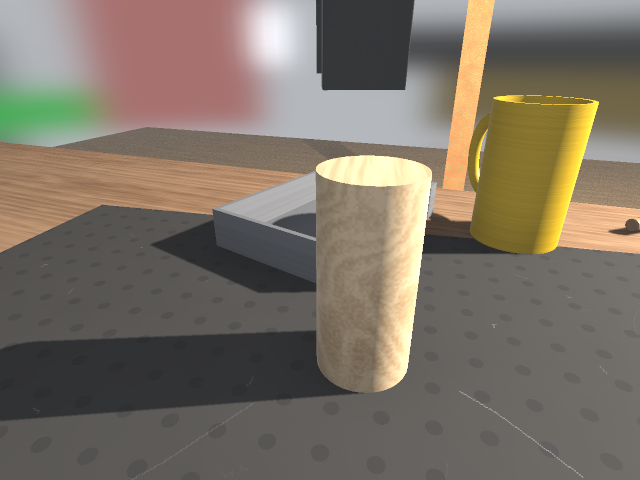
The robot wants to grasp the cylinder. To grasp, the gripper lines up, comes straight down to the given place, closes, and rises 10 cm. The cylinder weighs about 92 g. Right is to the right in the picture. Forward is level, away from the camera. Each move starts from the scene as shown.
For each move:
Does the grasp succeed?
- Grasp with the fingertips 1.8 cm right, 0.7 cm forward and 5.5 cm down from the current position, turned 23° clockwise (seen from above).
Yes
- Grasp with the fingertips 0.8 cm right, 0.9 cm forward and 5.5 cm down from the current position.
Yes
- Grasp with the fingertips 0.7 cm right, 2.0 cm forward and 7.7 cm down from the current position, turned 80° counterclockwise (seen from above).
Yes
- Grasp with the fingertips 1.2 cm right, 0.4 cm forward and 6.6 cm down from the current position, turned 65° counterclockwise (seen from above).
Yes
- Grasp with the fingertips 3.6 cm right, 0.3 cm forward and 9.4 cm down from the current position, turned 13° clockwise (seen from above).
No
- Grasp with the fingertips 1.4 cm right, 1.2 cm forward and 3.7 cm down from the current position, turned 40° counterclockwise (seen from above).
Yes
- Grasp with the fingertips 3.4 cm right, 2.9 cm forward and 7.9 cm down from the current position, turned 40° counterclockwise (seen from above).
No
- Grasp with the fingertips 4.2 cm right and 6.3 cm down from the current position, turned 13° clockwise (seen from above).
No
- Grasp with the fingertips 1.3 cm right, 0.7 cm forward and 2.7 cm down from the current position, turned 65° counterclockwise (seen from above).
No
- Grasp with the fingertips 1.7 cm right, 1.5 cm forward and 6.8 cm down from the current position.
Yes
